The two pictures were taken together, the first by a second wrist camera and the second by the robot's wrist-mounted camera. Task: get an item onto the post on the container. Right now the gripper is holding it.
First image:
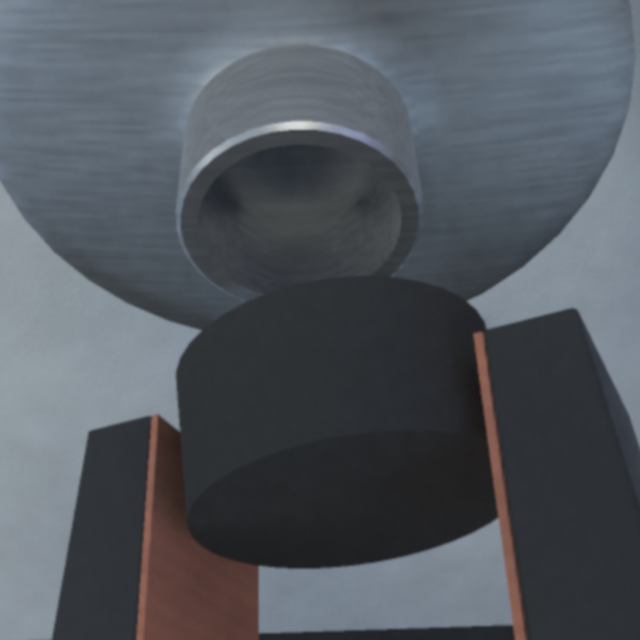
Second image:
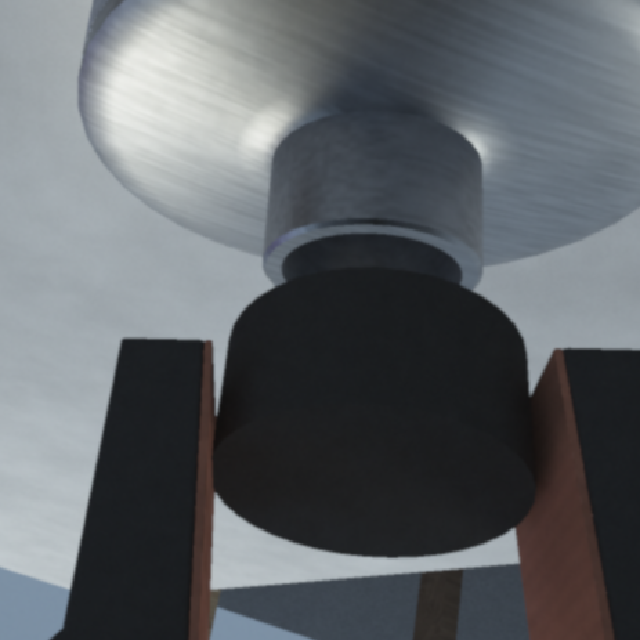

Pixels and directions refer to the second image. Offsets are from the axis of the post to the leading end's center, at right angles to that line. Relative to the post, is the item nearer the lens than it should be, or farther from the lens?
Nearer
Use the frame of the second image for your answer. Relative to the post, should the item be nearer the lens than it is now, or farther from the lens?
Farther
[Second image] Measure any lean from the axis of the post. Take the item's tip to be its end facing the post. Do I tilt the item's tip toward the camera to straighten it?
Yes.
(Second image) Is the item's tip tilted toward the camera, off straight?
No.
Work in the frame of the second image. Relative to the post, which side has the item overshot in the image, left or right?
Right
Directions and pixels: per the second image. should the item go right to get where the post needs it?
no
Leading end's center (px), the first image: (330, 364)
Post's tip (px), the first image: (298, 226)
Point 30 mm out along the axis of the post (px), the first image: (303, 487)
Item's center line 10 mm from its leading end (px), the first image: (348, 464)
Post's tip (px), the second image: (370, 275)
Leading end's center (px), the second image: (374, 358)
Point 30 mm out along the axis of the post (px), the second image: (356, 557)
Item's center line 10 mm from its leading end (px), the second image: (370, 449)
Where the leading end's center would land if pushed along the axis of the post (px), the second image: (379, 247)
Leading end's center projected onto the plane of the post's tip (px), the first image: (326, 273)
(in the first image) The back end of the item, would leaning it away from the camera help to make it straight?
No
